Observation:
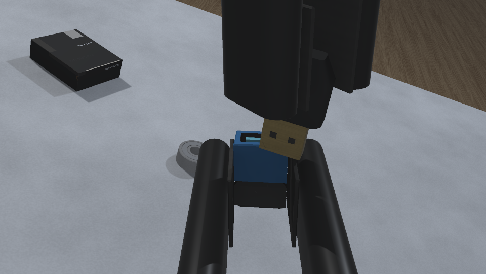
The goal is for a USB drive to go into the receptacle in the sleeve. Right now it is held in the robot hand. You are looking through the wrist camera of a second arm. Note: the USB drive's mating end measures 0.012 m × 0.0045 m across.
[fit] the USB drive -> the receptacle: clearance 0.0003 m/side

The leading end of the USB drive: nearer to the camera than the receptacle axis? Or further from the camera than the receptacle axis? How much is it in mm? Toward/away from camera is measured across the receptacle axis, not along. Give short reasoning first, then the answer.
Tip at (280, 150), receptacle at (261, 137)
Gap along the axis ≈ 1.1 mm
Pushed straight in, it lands at (280, 153)
Its miss has a component of 15.4 px nearer to the camera
Scale that way ≈ 1.75 px/mm
Offset = 15.4 / 1.75 = 8.8 mm
Final answer: 8.8 mm nearer
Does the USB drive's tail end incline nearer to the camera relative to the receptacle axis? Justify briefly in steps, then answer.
Tip at (280, 150)
10 mm back along its center line: (287, 120)
If it were straight, that would be at (281, 118)
The difference has a component of 1.2 px nearer to the camera
At about 1.72 px/mm, that's 1.2 / 1.72 = 0.7 mm
Its tail end leans asin(0.7 / 10) = 4° that way, so its tip points further from the camera
Final answer: yes
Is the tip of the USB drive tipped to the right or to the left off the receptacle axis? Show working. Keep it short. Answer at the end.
Tip at (280, 150)
10 mm back along its center line: (287, 120)
If it were straight, that would be at (281, 118)
The difference has a component of 5.5 px to the right
At about 3.69 px/mm, that's 5.5 / 3.69 = 1.5 mm
Its tail end leans asin(1.5 / 10) = 9° that way, so its tip points to the left
Final answer: left
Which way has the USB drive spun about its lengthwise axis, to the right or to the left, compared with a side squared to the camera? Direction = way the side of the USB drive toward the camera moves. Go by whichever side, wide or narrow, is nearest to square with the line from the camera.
left
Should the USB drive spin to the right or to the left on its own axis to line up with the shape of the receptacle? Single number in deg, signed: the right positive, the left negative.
14
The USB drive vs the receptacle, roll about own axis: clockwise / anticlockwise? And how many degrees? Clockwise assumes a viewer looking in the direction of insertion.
14° clockwise
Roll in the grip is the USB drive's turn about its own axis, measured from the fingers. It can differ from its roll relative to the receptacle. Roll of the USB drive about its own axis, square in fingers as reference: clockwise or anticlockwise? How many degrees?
31° anticlockwise
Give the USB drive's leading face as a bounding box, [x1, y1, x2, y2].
[258, 140, 303, 161]
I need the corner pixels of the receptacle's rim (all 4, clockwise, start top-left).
(241, 132), (283, 134), (282, 143), (239, 141)
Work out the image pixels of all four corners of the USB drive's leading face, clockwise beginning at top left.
(263, 140), (303, 152), (299, 161), (258, 148)
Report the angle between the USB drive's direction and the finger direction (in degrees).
9
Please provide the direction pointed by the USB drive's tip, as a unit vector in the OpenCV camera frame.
[-0.14, 0.82, 0.56]
